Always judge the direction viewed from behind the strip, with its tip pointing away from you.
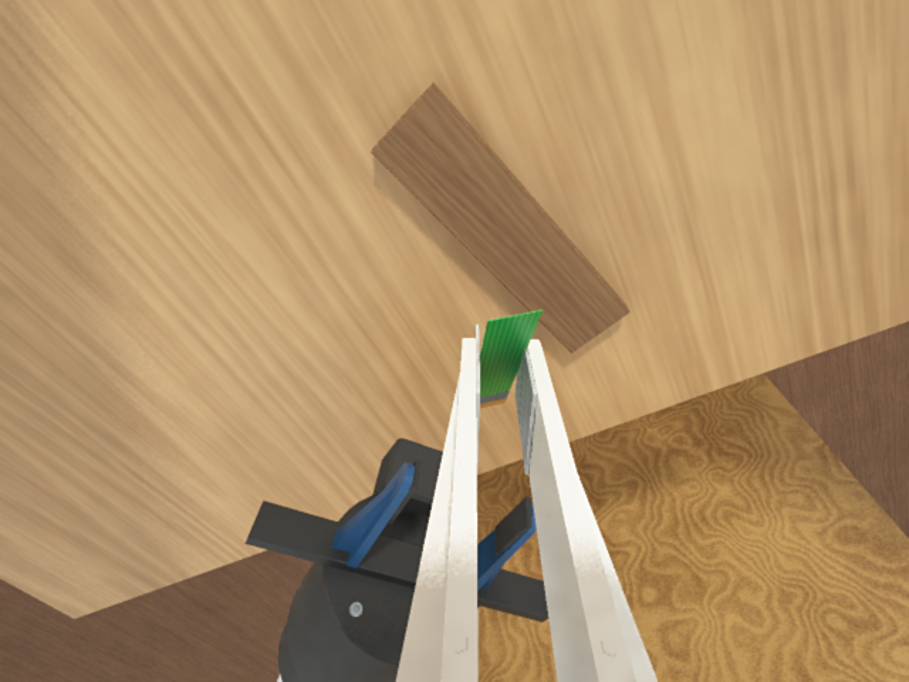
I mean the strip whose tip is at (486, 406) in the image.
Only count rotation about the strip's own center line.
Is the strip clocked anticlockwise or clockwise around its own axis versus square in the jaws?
Anticlockwise
